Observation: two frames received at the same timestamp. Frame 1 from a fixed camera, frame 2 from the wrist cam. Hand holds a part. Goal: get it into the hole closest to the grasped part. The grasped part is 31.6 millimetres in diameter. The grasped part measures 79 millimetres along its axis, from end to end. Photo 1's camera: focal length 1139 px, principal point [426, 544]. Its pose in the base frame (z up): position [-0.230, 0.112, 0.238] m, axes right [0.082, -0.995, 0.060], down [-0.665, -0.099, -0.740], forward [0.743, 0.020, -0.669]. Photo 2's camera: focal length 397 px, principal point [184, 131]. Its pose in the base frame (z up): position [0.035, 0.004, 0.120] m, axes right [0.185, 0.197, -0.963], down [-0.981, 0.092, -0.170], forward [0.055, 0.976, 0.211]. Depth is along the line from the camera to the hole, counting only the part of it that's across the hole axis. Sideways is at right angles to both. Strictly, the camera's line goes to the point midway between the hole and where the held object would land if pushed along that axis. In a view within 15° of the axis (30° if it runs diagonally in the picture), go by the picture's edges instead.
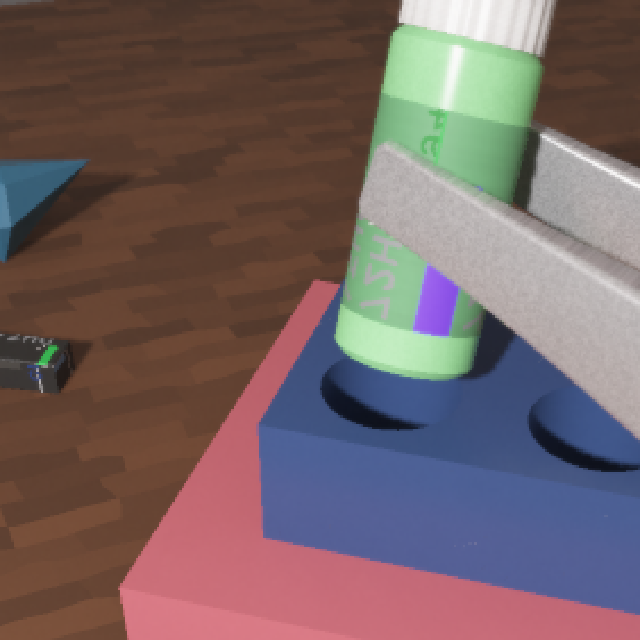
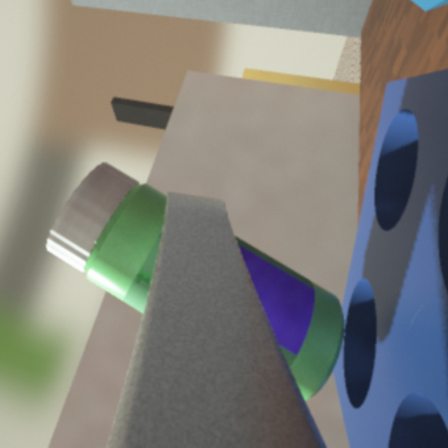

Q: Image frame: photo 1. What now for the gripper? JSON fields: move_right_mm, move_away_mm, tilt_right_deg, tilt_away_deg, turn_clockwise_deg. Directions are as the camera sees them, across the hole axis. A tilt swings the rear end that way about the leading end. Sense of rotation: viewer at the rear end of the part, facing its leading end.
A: {"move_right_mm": -2.1, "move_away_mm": 5.0, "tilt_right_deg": -9, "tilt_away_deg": -19, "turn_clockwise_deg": 0}
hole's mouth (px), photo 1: [391, 388]
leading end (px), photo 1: [402, 359]
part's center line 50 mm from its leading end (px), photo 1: [451, 129]
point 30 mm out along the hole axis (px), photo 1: [397, 273]
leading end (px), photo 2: [315, 349]
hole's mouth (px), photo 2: [358, 339]
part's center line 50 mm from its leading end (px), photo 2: [163, 256]
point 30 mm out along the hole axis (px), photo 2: [252, 311]
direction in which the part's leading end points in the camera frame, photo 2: [0.86, 0.50, -0.09]
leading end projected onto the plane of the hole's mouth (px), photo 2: [357, 360]
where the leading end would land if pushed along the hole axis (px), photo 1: [399, 400]
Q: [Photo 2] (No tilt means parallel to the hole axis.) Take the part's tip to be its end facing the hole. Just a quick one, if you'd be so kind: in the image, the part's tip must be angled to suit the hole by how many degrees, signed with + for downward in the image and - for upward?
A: -15°
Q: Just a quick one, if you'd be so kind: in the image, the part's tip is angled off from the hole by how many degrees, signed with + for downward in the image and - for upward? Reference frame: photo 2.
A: +15°
